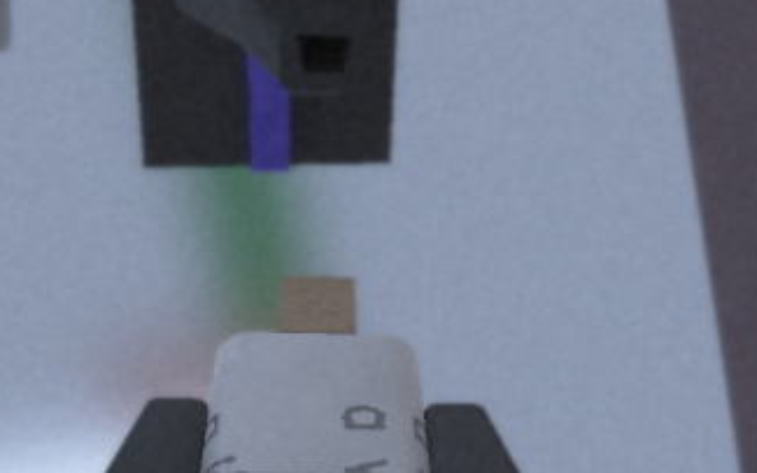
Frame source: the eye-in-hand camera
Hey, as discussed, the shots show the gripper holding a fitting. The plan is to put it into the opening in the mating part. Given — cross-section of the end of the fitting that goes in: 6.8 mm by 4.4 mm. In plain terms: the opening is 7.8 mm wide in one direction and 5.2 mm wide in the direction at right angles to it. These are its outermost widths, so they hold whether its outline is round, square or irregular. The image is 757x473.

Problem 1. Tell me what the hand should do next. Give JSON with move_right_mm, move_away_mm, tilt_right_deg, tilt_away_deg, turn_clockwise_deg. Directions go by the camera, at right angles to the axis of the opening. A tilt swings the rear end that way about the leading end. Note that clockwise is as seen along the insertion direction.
{"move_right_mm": 0.3, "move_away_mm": -0.2, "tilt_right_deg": 0, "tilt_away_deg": 0, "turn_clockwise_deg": 0}
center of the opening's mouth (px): (324, 55)
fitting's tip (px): (318, 296)
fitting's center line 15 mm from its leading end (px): (317, 378)
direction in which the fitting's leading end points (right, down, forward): [-0.03, -0.60, 0.80]
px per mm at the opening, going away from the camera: 7.3
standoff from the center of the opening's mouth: 69.6 mm
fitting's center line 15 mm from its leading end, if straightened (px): (317, 379)
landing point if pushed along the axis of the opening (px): (322, 56)
